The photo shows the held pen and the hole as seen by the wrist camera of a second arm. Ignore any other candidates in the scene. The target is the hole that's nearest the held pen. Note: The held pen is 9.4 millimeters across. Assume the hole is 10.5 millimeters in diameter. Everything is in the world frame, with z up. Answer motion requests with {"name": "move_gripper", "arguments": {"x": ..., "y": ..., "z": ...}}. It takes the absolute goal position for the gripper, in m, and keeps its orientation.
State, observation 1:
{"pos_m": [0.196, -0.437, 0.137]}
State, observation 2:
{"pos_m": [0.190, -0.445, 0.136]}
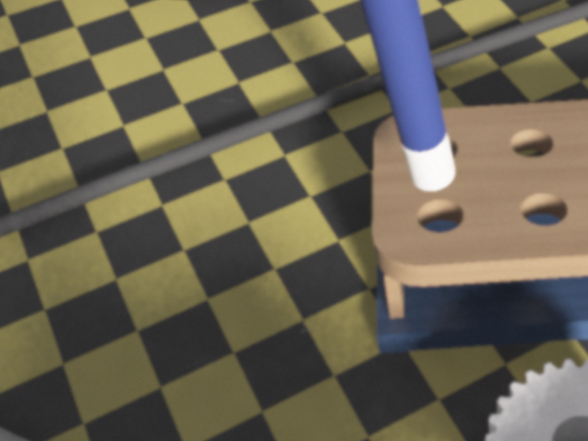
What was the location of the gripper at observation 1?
[0.196, -0.437, 0.137]
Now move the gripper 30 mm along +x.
{"name": "move_gripper", "arguments": {"x": 0.220, "y": -0.445, "z": 0.136}}
